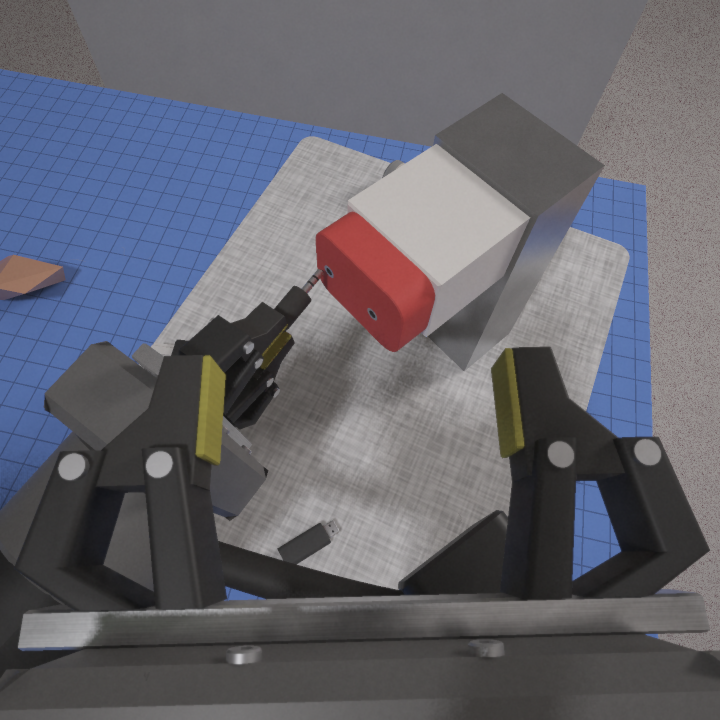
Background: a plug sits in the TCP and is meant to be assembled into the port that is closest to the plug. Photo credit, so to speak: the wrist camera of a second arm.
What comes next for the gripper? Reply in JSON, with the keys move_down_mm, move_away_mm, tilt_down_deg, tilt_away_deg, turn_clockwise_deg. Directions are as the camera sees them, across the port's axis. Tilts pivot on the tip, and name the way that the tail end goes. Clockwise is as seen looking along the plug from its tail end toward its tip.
{"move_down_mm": 2.2, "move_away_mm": 0.0, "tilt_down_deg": -15, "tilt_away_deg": 1, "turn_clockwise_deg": 0}
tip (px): (321, 270)
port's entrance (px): (329, 271)
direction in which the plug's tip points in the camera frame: [0.58, -0.76, 0.28]
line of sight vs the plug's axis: 68.9 deg
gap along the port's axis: 3 mm
